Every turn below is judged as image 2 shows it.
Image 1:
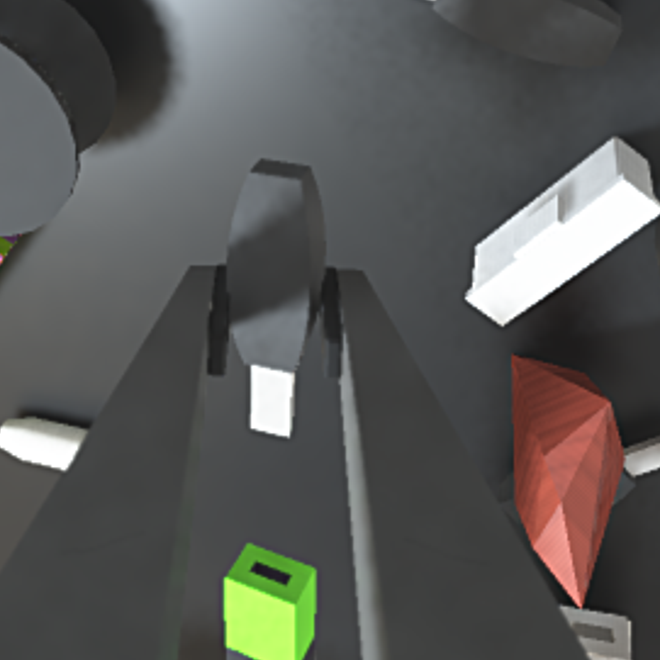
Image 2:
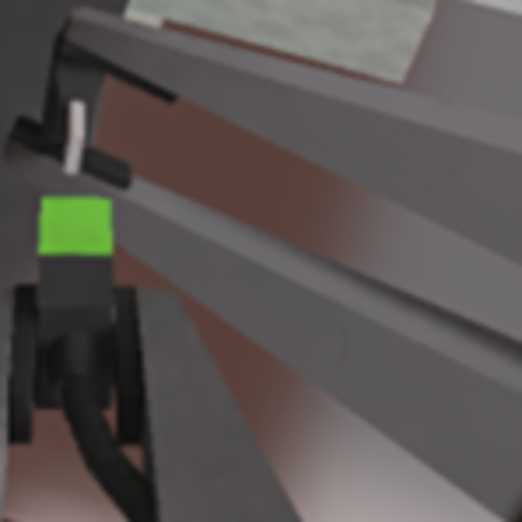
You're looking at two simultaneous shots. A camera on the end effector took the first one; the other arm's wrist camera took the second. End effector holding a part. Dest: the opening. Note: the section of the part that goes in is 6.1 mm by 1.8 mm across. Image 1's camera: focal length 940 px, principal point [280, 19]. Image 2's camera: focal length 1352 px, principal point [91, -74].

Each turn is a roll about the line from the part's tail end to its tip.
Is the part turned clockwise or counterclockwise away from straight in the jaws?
Counterclockwise
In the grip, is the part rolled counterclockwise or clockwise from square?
Counterclockwise
